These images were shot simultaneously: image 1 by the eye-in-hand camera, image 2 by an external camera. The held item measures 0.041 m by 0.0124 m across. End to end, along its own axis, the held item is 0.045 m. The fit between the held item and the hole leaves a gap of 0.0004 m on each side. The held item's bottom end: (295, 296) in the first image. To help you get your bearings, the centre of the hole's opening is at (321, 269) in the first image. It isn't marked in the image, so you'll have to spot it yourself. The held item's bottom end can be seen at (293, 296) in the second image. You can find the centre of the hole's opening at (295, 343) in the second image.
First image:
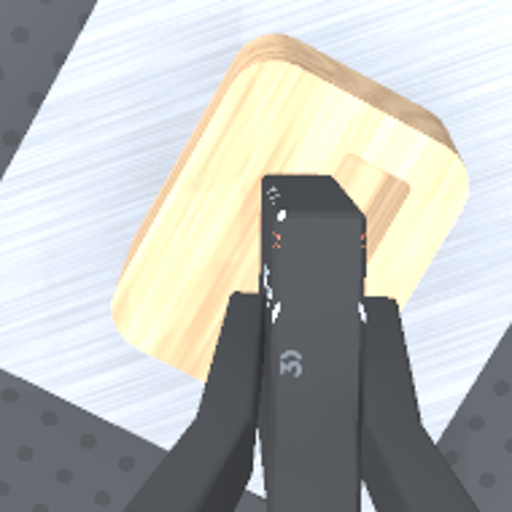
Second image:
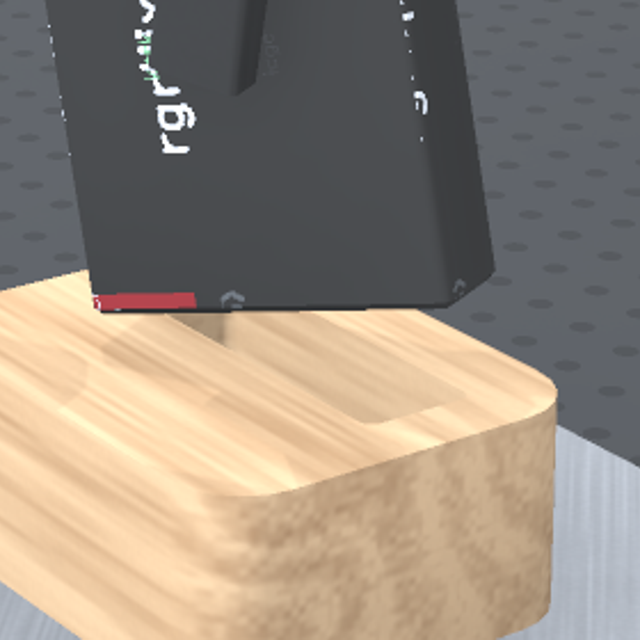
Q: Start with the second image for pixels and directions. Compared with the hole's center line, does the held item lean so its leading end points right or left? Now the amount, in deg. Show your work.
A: Leading end at (293, 296)
20 mm back along its center line: (263, 105)
If it were straight, that would be at (295, 110)
The difference has a component of 31.5 px left
At about 9.9 px/mm, that's 31.5 / 9.9 = 3.2 mm
Its back end leans asin(3.2 / 20) = 9° that way, so its leading end points right
Answer: right, 9 deg
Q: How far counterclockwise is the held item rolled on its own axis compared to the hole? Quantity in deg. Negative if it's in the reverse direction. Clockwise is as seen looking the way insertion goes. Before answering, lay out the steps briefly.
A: Across its leading end, its midline runs from (126, 299) to (468, 293)
Matched to the hole, that would run from (186, 275) to (410, 320)
So it's rolled about 27° counterclockwise
Answer: 27
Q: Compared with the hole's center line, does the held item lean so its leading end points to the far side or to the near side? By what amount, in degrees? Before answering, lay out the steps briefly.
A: If it were straight, the held item would be seen about 68° from end-on
It's seen about 76° from end-on
Its back end leans 76 - 68 = 8° to the far side, so its leading end points to the near side
Answer: near side, 8 deg
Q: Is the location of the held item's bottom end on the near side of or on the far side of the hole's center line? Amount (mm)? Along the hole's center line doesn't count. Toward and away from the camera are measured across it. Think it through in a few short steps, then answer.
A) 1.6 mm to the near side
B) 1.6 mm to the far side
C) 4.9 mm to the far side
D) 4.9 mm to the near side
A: The second image: leading end at (293, 296), hole at (295, 343)
The first image: leading end at (295, 296), hole at (321, 269)
Let g be the gap along the axis, d the offset away from the second image's camera, and s the offset to the right in the second image
s ≈ -0.3 mm
In the second image it looks 4.7 mm out along the axis: 0.92 g + 0.39 d = 4.7
In the first image it looks -4.7 mm across the axis (right is positive): 0.94 d + 0.34 s = -4.7
Solving: g = 7.2 mm, d = -4.9 mm
Answer: D
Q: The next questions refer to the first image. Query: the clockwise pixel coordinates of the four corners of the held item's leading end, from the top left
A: (266, 178), (329, 178), (325, 413), (260, 414)
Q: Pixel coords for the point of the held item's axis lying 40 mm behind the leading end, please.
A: (314, 358)
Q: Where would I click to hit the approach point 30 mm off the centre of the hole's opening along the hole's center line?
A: (327, 347)
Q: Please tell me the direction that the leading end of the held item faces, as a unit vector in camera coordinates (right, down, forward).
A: [-0.09, 0.03, 1.00]
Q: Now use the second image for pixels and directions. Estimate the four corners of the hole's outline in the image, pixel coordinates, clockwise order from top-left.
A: (130, 294), (230, 269), (472, 396), (368, 427)
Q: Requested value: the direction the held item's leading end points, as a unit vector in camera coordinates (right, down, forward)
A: [0.15, 0.98, 0.10]
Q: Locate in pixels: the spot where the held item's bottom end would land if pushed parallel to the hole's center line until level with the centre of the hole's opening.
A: (292, 361)
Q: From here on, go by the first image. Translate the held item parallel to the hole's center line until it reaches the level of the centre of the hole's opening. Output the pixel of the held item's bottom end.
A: (295, 279)
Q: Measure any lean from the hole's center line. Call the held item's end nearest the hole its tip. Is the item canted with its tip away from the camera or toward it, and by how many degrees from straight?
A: Tip away from the camera, 11°
